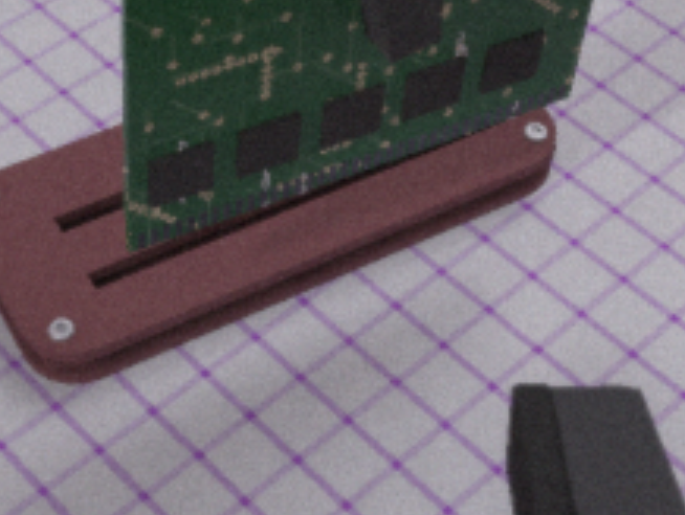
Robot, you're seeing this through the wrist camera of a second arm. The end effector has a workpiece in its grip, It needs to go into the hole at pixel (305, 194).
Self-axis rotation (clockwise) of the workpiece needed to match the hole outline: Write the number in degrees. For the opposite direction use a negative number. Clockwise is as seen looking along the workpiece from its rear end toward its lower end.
-2
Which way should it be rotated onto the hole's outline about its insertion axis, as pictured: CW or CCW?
CCW
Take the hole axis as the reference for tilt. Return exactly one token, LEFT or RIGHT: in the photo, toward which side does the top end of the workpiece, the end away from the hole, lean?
RIGHT
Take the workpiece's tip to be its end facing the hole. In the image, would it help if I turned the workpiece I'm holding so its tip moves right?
Yes
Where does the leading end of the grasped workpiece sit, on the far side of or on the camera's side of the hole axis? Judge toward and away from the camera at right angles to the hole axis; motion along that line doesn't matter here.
Camera's side
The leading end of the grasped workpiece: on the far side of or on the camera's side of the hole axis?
Camera's side
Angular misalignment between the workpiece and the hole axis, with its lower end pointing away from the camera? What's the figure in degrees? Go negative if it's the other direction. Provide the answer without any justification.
1
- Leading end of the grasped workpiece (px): (357,169)
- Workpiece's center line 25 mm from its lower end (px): (371,57)
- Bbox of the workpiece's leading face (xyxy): [136, 95, 560, 250]
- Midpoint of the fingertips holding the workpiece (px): (383,19)
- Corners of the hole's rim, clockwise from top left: (86,273), (494,108), (506,121), (96,289)
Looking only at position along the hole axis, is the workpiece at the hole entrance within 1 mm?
No
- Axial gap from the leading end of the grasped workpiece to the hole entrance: 21.9 mm
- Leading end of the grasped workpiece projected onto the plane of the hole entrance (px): (350,257)
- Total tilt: 2°
